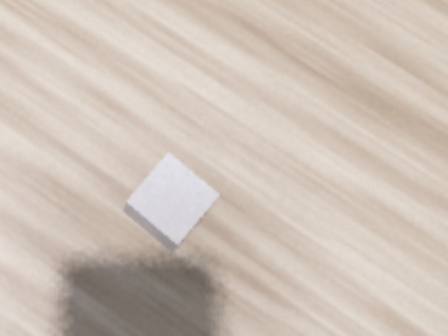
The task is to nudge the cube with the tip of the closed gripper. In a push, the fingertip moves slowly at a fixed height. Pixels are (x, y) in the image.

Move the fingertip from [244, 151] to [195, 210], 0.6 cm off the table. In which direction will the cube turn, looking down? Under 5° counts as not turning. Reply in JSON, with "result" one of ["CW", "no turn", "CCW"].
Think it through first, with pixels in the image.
In the image, it goes mostly down.
The center of mass is at [169, 203].
The push's line passes right of the center of mass.
Pushing down, right of the center of mass, turns it clockwise.
Answer: {"result": "CW"}
